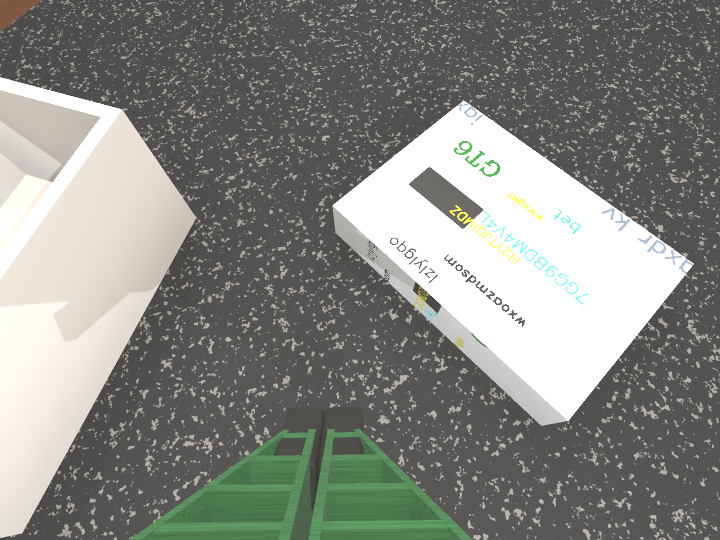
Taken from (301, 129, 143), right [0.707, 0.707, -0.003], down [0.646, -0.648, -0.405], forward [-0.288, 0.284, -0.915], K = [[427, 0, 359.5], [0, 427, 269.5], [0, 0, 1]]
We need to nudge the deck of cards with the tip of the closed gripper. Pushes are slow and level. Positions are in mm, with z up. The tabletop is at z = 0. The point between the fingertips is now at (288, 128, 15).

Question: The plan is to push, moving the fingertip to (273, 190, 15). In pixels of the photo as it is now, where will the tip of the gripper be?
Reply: (430, 254)

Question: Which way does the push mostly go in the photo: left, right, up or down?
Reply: up

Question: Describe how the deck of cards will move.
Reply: It slides, and turns clockwise by about 15° (seen from above).

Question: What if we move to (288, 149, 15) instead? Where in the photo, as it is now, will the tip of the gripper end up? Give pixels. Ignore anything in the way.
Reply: (378, 372)

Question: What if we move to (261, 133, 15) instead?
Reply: (278, 347)

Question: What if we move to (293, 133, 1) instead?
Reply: (352, 430)
